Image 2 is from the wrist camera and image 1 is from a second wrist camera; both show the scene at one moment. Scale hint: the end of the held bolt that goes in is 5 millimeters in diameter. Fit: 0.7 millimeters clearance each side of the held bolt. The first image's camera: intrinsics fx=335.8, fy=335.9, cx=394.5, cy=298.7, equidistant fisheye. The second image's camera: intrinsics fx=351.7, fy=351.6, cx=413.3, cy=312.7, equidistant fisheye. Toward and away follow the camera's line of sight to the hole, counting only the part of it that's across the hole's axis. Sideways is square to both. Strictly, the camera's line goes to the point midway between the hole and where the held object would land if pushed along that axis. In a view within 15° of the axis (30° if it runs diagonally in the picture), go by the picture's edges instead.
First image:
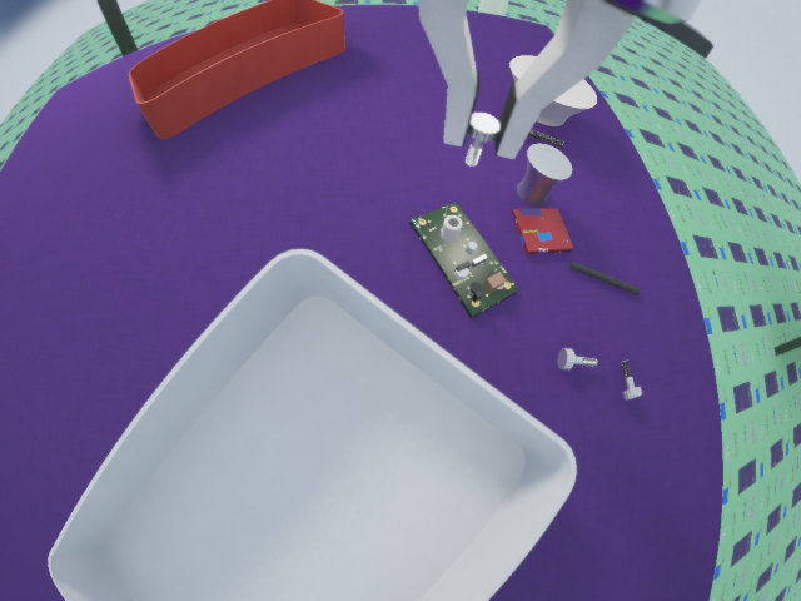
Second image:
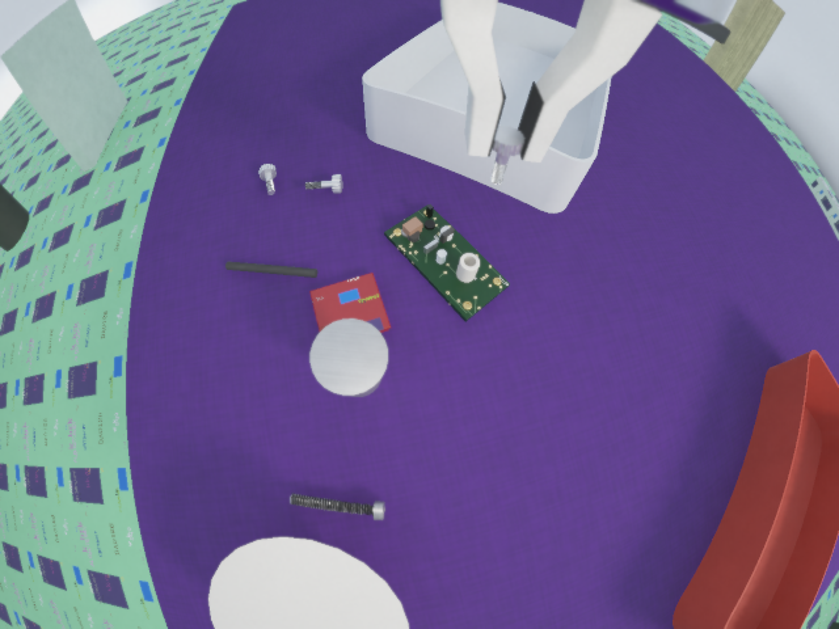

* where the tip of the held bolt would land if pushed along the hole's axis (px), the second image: [472, 251]
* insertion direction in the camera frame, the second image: [-0.04, 0.37, 0.93]
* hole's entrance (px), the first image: [453, 222]
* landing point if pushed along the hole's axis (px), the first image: [449, 230]
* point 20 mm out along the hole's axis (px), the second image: [477, 239]
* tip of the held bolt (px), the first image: [470, 162]
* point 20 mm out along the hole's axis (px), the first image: [460, 200]
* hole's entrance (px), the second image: [470, 261]
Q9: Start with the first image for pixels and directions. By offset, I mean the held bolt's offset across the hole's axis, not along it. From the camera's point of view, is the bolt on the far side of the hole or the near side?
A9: The near side
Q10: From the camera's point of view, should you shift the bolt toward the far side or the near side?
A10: The far side
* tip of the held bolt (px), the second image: [496, 180]
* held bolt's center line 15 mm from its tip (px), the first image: [479, 137]
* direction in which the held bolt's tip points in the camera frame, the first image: [-0.06, 0.33, 0.94]
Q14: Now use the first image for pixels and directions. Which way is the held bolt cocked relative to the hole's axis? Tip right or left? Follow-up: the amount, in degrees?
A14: 2° left
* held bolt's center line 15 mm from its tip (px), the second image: [503, 152]
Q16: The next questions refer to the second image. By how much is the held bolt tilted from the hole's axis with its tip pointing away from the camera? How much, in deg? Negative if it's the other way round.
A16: -1
